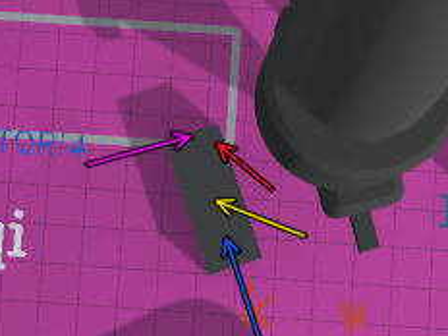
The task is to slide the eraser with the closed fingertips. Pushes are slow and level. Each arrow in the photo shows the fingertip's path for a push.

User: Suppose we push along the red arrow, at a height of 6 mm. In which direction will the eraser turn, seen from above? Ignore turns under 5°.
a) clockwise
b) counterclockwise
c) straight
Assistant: b
